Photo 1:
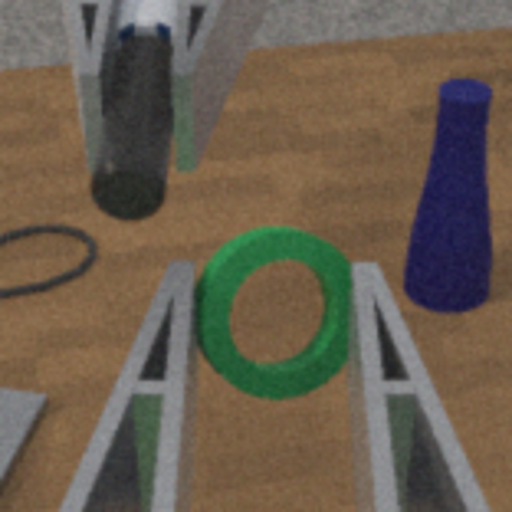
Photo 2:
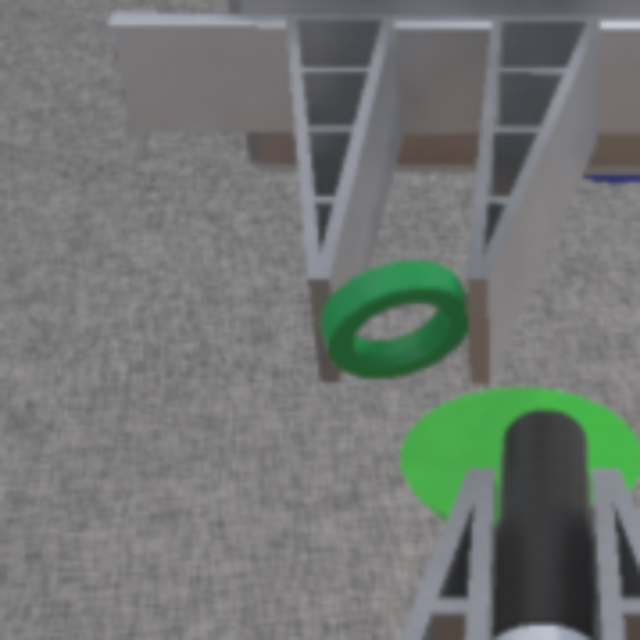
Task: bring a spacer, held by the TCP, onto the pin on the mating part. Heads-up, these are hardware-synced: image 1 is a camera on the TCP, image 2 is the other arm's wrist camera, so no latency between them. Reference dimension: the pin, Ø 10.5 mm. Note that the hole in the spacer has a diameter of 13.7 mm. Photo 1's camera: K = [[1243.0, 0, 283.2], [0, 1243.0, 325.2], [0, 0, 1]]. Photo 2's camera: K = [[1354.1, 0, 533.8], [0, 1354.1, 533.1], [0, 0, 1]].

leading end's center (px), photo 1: [271, 308]
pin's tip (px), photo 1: [127, 195]
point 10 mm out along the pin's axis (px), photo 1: [120, 236]
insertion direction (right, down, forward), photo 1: [-0.01, -0.63, 0.78]
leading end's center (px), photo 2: [401, 336]
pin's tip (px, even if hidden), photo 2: [545, 439]
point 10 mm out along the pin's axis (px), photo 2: [545, 395]
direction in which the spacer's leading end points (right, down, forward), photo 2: [0.32, 0.85, -0.41]
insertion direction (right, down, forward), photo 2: [-0.01, 0.62, -0.78]
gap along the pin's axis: 25 mm
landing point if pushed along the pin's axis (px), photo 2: [383, 439]
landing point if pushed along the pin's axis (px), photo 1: [271, 197]

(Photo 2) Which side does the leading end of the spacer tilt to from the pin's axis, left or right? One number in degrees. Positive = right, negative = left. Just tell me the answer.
22

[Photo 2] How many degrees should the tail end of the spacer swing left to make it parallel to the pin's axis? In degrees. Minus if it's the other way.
-22

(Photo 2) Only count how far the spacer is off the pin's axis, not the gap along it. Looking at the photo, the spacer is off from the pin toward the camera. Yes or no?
No

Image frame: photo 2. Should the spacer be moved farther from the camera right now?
No

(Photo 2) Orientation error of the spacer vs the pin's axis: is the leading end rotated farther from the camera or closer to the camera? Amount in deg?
farther, 24°

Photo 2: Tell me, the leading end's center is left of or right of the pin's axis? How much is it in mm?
left, 20 mm

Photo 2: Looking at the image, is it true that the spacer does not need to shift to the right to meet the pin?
No
